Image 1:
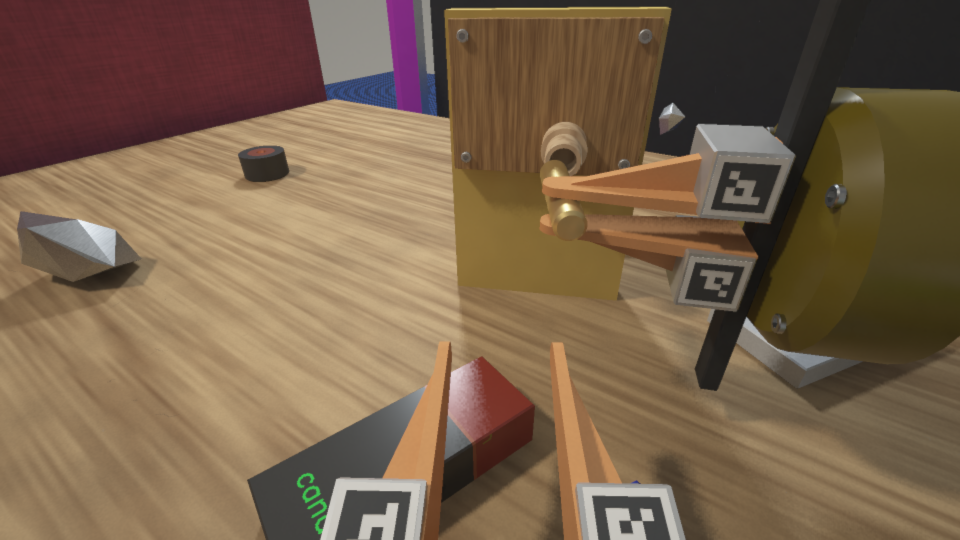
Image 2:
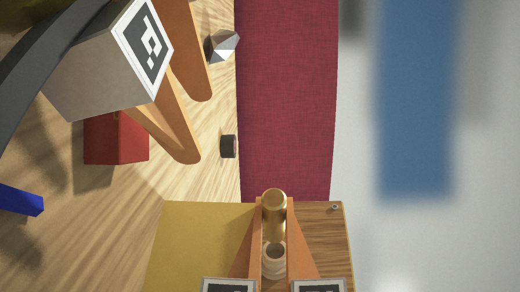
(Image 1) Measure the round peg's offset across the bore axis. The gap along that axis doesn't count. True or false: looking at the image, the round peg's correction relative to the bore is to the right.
True
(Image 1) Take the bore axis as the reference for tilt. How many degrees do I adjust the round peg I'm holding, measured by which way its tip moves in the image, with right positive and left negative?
9°
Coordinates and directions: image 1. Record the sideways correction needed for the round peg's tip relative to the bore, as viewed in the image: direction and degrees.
Right, 9°
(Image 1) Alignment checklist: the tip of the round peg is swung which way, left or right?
left
